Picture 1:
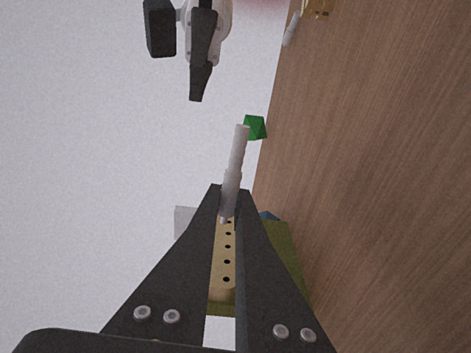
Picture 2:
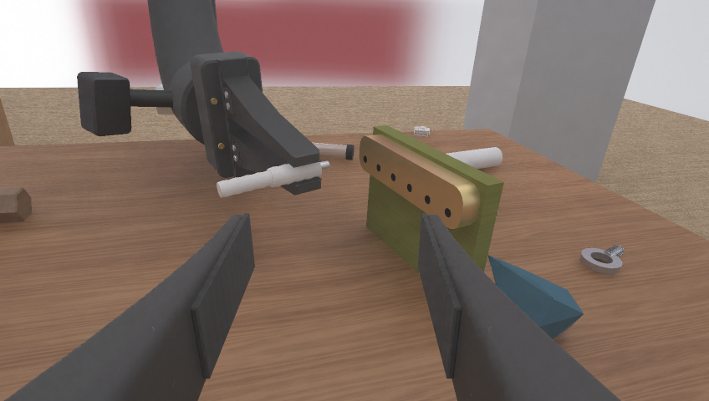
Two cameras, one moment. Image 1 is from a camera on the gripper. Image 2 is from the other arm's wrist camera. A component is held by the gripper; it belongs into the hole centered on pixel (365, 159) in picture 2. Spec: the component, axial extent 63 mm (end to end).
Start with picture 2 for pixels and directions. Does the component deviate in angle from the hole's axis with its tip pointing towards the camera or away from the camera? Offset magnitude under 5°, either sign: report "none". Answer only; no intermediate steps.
none
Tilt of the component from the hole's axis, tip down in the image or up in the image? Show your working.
Tip at [328, 164]
50 mm back along its center line: [243, 184]
If it were straight, that would be at [241, 176]
The difference has a component of 7.8 px down in the image
At about 1.92 px/mm, that's 7.8 / 1.92 = 4.1 mm
Its rear end leans asin(4.1 / 50) = 5° that way, so its tip points up in the image
Answer: up
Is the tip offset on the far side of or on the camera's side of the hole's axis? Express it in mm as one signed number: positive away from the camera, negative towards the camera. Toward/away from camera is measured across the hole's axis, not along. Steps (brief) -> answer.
Picture 2: tip at [328, 164], hole at [365, 159]
Picture 1: tip at [223, 222], hole at [226, 279]
Let g be the gap along the axis, d the offset away from picture 2's camera, and s the offset downward in picture 2
s ≈ -0.1 mm
In picture 2 it looks 21.6 mm out along the axis: 0.87 g + 0.49 d = 21.6
In picture 1 it looks 33.0 mm out along the axis: 0.71 g - 0.62 d + 0.32 s = 33.0
Solving: g = 33.3 mm, d = -15.1 mm
Answer: -15.1
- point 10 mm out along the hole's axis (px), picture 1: [228, 267]
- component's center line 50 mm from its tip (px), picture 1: [238, 147]
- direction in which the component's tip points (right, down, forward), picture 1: [-0.19, 0.91, 0.36]
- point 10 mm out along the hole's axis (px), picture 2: [351, 161]
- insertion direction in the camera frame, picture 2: [0.87, -0.17, 0.45]
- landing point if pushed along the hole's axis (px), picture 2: [377, 157]
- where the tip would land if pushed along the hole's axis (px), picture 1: [218, 263]
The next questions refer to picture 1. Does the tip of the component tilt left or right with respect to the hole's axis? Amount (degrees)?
left, 4°
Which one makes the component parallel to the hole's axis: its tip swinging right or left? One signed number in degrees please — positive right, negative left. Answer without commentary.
4
